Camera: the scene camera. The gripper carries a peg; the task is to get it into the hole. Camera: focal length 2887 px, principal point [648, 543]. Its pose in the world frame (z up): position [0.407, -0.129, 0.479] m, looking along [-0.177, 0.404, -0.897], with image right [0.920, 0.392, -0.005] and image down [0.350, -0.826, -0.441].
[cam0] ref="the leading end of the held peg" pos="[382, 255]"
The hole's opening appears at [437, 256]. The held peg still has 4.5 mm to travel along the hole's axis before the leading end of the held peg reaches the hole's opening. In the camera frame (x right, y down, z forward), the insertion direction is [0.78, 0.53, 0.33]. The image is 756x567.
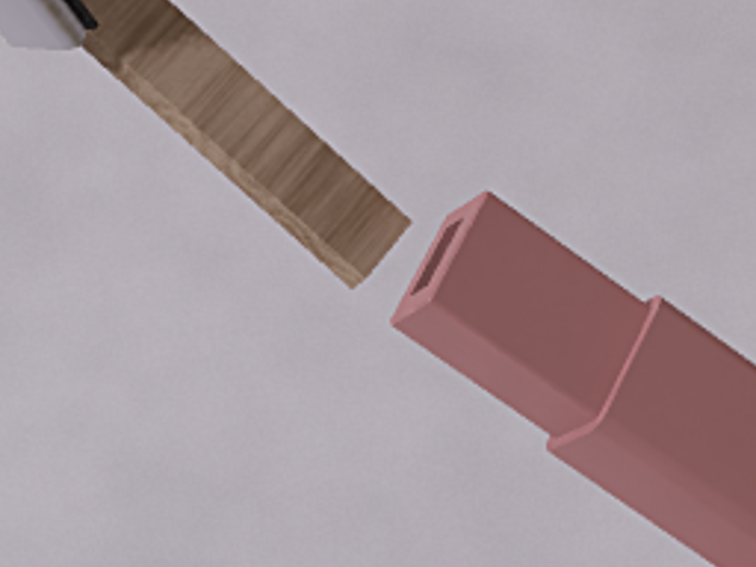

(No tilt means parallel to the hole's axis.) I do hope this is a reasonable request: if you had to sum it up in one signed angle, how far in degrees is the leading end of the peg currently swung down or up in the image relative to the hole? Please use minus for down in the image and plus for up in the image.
-7°

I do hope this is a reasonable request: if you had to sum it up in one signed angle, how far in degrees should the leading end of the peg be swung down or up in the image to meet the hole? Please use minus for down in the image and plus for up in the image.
+7°

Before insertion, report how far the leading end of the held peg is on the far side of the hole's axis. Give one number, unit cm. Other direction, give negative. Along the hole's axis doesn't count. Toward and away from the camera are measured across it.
0.8

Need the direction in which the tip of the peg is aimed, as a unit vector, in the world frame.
[0.86, -0.16, -0.49]

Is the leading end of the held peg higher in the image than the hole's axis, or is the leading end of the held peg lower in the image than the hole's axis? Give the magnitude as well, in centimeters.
Lower, 0.4 cm

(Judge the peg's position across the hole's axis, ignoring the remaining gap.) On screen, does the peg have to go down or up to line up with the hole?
Up

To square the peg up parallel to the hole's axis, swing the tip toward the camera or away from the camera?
Away

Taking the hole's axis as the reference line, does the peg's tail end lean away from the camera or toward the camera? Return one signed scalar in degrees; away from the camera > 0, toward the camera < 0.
7

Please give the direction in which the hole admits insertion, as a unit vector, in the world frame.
[0.84, 0.00, -0.54]

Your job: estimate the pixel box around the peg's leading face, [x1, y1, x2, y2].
[352, 221, 412, 289]

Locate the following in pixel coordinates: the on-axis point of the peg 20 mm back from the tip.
[271, 155]

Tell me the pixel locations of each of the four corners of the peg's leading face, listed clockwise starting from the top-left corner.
[398, 233], [412, 221], [366, 279], [352, 289]

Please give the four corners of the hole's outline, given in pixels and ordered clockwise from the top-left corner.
[446, 227], [464, 216], [427, 285], [409, 296]

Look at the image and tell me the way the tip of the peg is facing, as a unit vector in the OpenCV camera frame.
[0.72, 0.65, 0.22]

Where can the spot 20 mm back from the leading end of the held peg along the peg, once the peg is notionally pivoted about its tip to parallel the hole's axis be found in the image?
[261, 171]

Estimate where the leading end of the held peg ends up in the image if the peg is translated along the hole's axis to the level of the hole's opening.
[409, 274]

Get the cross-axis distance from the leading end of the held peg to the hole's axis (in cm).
0.9 cm
